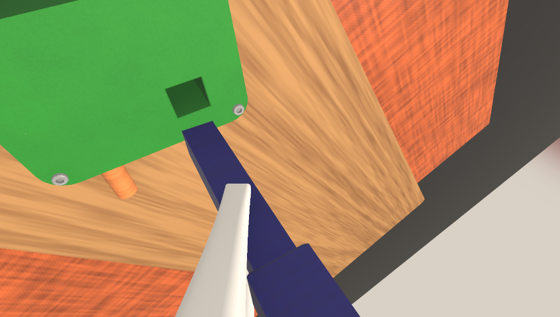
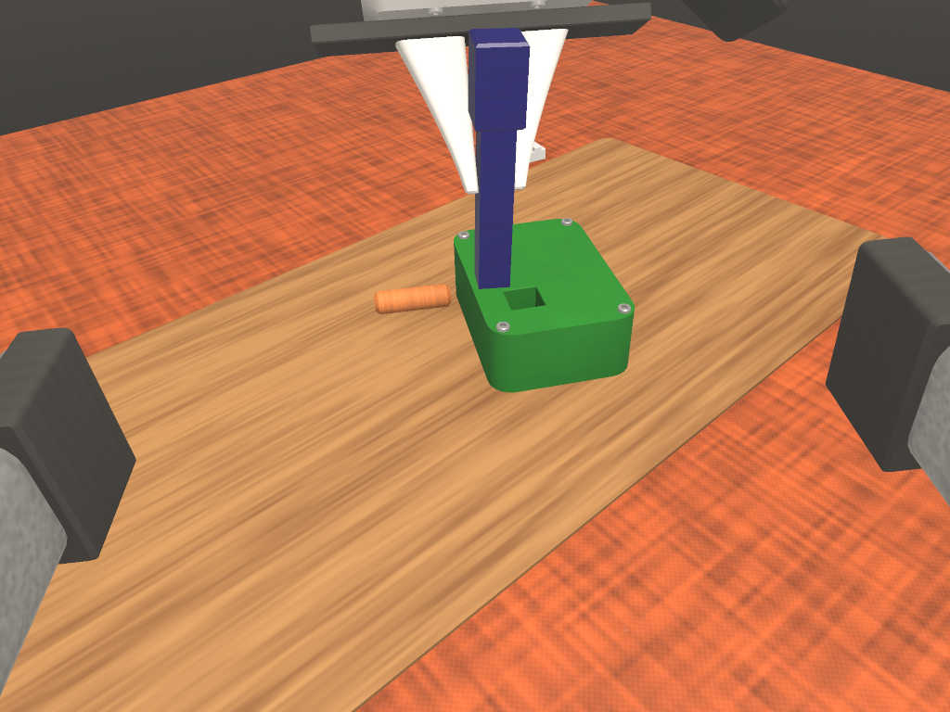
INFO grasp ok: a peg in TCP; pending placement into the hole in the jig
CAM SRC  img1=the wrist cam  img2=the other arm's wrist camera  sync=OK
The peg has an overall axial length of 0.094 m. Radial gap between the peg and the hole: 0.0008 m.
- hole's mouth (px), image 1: [189, 98]
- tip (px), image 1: [200, 137]
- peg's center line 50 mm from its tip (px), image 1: [253, 229]
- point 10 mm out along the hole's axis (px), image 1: [196, 111]
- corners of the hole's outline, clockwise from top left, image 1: [165, 89], [201, 77], [210, 106], [178, 118]
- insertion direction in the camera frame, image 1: [-0.48, -0.62, 0.62]
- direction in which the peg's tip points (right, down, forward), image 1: [-0.49, -0.59, 0.63]
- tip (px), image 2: [491, 280]
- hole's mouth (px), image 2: [524, 297]
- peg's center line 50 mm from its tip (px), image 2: [495, 162]
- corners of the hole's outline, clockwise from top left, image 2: [503, 290], [536, 286], [545, 304], [511, 309]
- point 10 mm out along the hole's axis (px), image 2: [524, 276]
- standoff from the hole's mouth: 9.2 mm
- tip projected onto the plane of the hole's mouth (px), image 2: [492, 299]
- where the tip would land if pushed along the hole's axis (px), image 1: [193, 124]
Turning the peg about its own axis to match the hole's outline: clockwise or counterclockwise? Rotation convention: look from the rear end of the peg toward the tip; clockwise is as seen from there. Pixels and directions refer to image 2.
counterclockwise
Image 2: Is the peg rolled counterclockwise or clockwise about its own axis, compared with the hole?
clockwise
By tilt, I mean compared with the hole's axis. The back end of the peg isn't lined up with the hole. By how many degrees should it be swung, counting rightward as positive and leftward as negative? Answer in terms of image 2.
-2°
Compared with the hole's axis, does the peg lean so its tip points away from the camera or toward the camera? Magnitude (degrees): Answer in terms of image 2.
away, 1°
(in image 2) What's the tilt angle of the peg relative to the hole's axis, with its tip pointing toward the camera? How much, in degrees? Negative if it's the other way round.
-1
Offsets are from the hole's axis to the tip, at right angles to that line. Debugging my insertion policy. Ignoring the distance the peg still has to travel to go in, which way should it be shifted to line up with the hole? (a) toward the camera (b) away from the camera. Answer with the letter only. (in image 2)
b
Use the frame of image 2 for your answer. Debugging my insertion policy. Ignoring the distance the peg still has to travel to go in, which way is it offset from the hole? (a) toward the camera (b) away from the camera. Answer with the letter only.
a
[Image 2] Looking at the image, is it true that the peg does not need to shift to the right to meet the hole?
No
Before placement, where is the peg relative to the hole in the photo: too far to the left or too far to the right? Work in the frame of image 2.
It's too far to the left.
